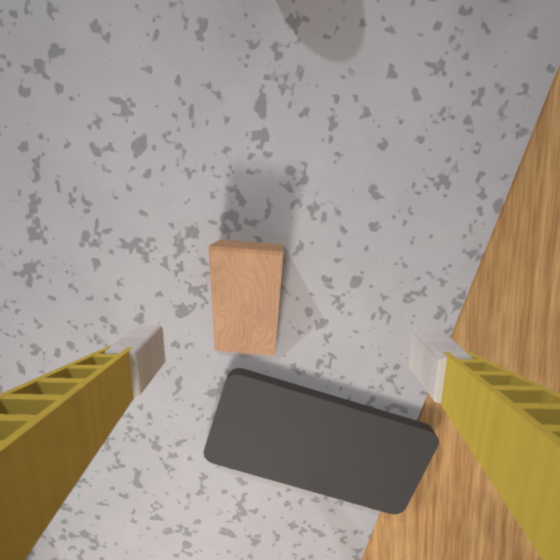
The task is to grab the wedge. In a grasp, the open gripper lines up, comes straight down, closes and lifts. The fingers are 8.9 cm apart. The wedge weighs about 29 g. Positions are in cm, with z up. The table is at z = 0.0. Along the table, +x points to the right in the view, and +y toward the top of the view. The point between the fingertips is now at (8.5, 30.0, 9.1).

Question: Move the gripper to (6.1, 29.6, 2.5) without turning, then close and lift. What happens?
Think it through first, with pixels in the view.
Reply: Open fingertips: (165, 300) and (323, 302)
Their height above the table: 2.5 cm
Way in: clear.
Between the pads: nothing. They close 0.3 cm short of it.
Answer: The fingers miss it, and close on air.
